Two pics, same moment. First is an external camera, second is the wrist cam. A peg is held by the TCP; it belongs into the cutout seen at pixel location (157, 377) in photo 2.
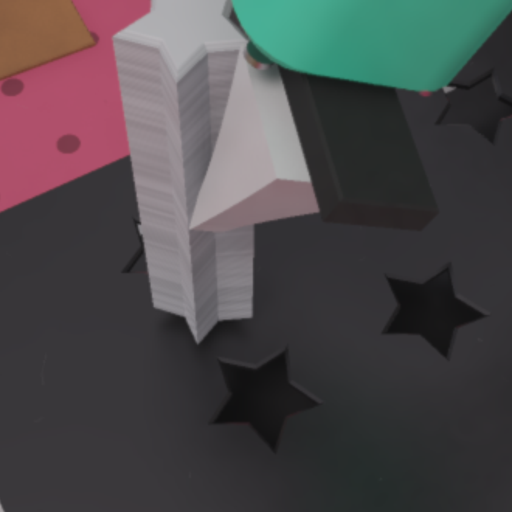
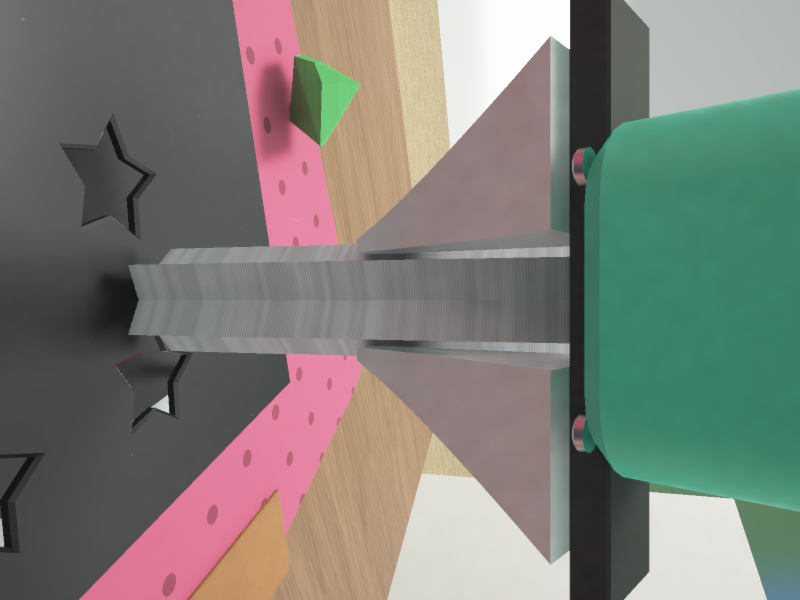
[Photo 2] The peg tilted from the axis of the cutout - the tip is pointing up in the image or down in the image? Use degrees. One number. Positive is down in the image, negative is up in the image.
0
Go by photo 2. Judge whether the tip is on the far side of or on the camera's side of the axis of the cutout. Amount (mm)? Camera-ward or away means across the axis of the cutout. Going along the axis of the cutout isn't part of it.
6.8 mm to the camera's side
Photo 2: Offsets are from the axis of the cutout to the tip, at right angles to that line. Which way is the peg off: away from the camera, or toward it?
toward
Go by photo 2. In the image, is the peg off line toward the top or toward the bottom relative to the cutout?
Toward the top
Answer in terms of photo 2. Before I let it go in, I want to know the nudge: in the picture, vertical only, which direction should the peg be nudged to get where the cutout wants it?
Down
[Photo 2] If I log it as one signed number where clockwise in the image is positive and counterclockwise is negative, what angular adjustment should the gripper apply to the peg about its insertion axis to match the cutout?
-18°
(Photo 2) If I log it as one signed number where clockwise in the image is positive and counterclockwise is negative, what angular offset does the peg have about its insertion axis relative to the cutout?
18°
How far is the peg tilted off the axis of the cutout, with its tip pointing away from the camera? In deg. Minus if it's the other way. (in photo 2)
0
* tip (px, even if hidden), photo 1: [205, 300]
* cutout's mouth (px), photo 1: [172, 248]
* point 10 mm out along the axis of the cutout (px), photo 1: [170, 227]
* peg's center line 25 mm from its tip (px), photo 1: [201, 247]
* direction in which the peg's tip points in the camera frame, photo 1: [0.03, 0.52, 0.85]
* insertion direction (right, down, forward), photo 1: [0.03, 0.52, 0.86]
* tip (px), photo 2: [155, 299]
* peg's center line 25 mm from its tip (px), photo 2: [253, 299]
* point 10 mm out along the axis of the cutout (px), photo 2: [193, 378]
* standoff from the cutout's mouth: 3.7 mm
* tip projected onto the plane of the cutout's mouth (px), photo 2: [142, 299]
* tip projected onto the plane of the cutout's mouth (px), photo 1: [205, 307]
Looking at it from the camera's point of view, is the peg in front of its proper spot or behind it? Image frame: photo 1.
front
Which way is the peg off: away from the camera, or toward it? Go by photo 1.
toward
